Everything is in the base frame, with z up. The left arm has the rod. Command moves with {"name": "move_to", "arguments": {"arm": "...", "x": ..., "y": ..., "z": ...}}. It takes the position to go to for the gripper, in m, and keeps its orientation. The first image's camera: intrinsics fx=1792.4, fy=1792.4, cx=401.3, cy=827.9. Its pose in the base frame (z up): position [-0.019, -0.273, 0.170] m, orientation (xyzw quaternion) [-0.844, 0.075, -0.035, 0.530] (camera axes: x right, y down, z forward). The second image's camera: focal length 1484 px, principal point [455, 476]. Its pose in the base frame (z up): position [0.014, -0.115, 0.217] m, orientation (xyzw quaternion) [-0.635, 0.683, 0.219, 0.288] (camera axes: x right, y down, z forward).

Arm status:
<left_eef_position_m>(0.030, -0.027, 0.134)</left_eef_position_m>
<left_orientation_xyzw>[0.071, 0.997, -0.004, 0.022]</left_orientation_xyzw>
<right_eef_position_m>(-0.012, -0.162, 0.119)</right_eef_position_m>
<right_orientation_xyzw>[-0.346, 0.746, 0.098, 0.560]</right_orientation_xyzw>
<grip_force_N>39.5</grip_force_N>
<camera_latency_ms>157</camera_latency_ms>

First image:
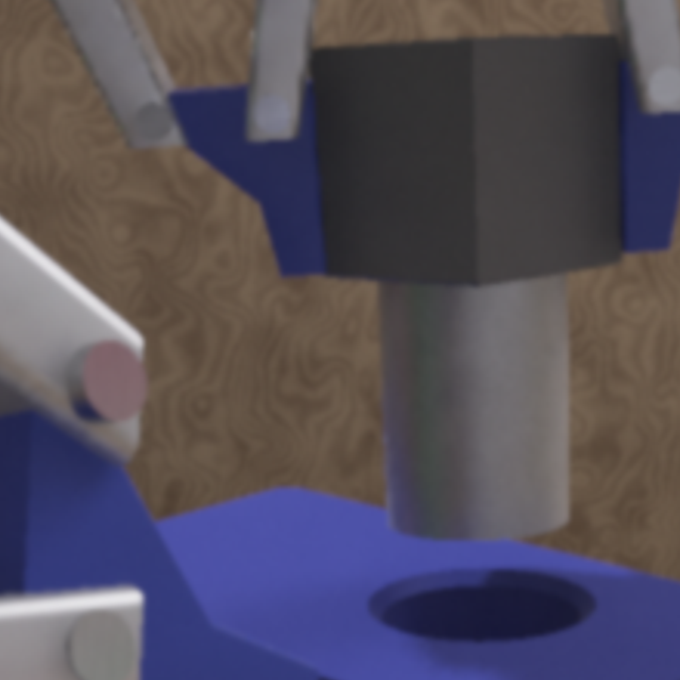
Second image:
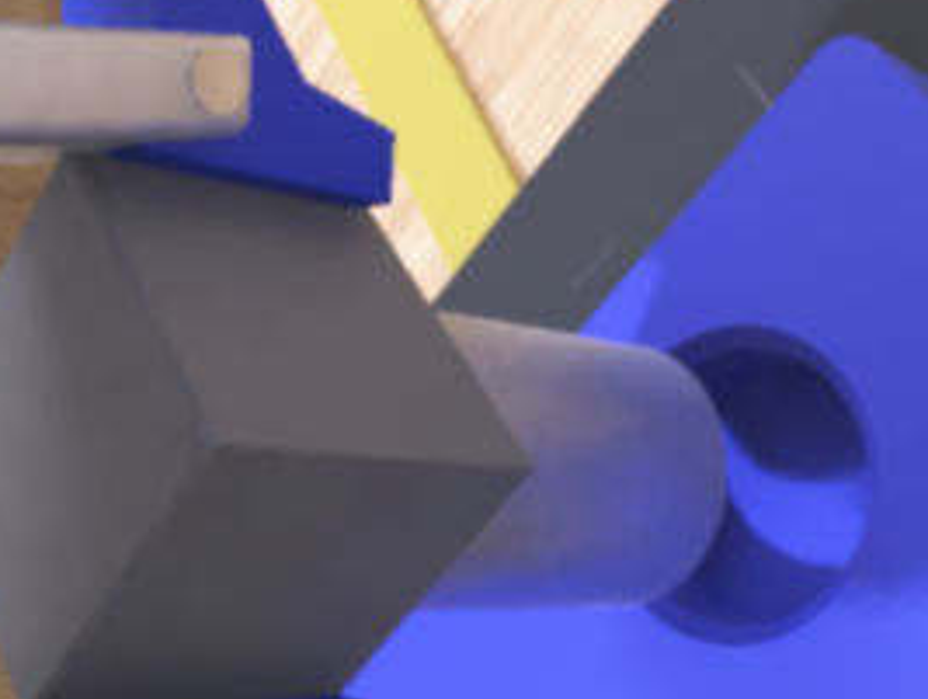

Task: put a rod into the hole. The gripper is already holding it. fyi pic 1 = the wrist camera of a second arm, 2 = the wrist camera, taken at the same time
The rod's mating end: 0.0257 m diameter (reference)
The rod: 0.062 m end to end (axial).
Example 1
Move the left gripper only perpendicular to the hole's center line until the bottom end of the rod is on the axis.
{"name": "move_to", "arguments": {"arm": "left", "x": 0.029, "y": -0.033, "z": 0.134}}
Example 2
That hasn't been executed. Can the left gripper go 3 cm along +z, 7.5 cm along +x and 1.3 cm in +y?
{"name": "move_to", "arguments": {"arm": "left", "x": 0.105, "y": -0.014, "z": 0.164}}
